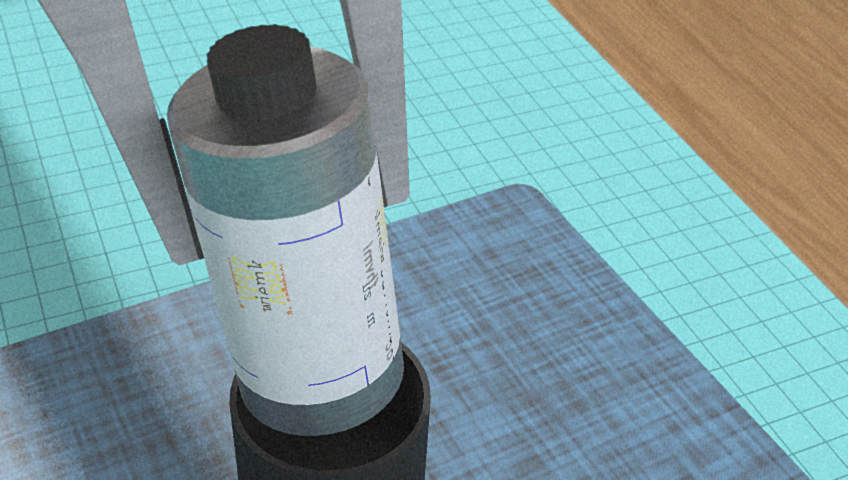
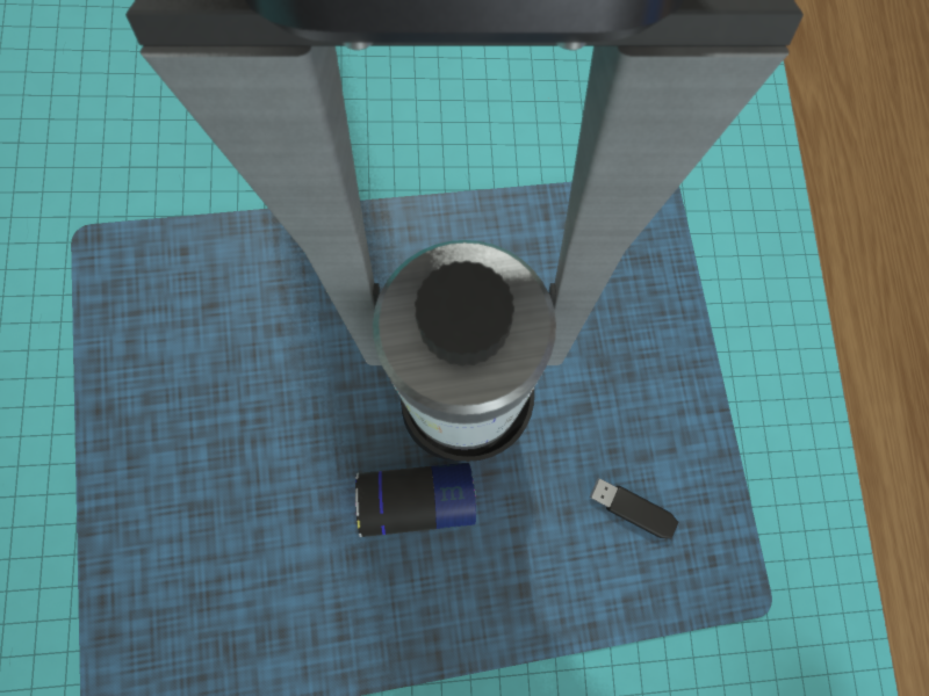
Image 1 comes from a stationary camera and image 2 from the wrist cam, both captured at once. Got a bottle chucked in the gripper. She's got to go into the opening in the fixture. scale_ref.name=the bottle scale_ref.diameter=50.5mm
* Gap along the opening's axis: 10.8 mm
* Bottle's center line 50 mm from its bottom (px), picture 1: (298, 253)
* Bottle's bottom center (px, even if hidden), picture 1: (322, 376)

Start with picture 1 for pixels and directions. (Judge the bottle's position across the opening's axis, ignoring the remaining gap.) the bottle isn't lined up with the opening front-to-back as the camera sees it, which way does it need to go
back, away from the camera
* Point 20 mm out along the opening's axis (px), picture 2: (473, 387)
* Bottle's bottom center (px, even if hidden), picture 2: (464, 392)
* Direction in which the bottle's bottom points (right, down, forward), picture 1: [0.08, 0.77, 0.64]
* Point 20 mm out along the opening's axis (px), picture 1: (329, 350)
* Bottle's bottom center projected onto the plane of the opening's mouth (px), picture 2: (462, 395)
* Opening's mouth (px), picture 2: (468, 392)

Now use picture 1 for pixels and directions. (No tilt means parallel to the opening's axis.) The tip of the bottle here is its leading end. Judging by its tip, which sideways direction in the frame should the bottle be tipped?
Left

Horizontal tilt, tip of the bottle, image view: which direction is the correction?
Left
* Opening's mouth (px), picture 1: (330, 393)
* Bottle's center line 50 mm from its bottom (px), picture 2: (464, 366)
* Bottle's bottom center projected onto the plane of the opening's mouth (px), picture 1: (323, 398)

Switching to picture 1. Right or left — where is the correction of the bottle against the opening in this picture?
Right
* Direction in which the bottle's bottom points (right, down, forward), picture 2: [0.00, 0.27, 0.96]
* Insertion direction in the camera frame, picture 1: [-0.04, 0.74, 0.67]

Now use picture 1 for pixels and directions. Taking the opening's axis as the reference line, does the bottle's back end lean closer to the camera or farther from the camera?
Farther

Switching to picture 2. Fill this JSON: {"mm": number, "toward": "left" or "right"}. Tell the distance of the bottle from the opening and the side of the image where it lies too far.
{"mm": 2.8, "toward": "left"}
